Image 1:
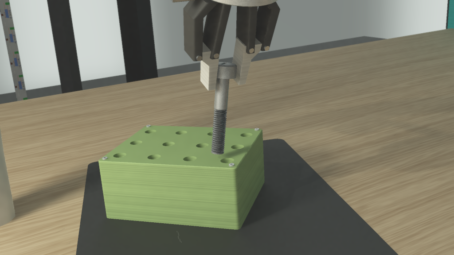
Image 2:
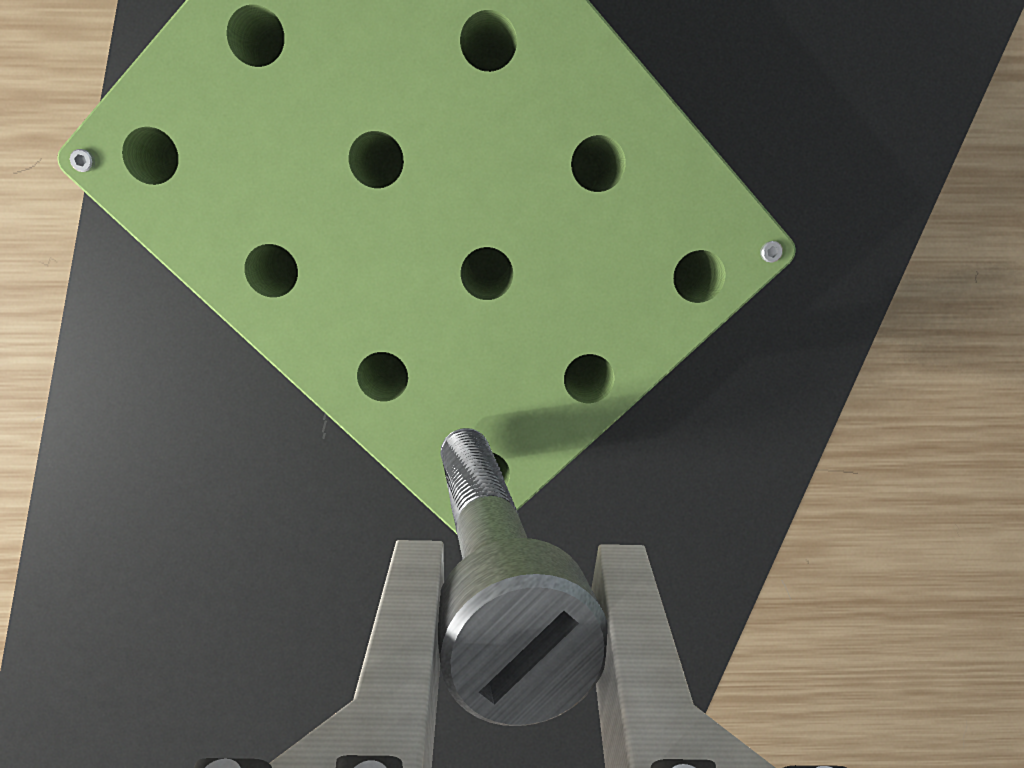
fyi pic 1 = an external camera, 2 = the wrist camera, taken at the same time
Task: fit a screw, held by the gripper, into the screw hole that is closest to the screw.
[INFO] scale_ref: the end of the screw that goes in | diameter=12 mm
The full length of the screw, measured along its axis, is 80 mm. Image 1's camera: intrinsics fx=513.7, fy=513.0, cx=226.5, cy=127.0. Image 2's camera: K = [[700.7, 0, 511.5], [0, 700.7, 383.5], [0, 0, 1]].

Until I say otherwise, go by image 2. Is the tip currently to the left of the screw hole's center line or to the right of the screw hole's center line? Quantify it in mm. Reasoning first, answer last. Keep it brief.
Tip at (465,450), screw hole at (485,474)
Gap along the axis ≈ 5.9 mm
Pushed straight in, it lands at (466,442)
Its miss has a component of 22.0 px to the left
Scale that way ≈ 4.02 px/mm
Offset = 22.0 / 4.02 = 5.5 mm
Final answer: left, 5.5 mm

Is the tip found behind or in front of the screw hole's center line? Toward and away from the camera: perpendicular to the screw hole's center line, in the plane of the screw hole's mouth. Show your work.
Image 2: tip at (465,450), screw hole at (485,474)
Image 1: tip at (217,152), screw hole at (227,160)
Let g be the gap along the axis, d the offset away from image 2's camera, and s the offset to the right in image 2
s ≈ -5.5 mm
In image 2 it looks -5.6 mm out along the axis: 0.36 g + 0.93 d + 0.04 s = -5.6
In image 1 it looks 7.4 mm out along the axis: 0.93 g - 0.34 d + 0.15 s = 7.4
Solving: g = 5.9 mm, d = -8.1 mm
Final answer: in front

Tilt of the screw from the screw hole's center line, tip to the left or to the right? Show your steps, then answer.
Tip at (465,450)
50 mm back along its center line: (495,548)
If it were straight, that would be at (452,548)
The difference has a component of 42.7 px to the right
At about 5.86 px/mm, that's 42.7 / 5.86 = 7.3 mm
Its rear end leans asin(7.3 / 50) = 8° that way, so its tip points to the left
Final answer: left
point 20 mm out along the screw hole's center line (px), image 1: (225,139)
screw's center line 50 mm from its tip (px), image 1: (221,98)
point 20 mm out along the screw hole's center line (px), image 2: (484,507)
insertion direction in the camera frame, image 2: [-0.02, -0.24, 0.97]
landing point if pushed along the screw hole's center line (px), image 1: (217,158)

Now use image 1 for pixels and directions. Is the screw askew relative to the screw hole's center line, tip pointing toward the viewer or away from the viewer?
toward
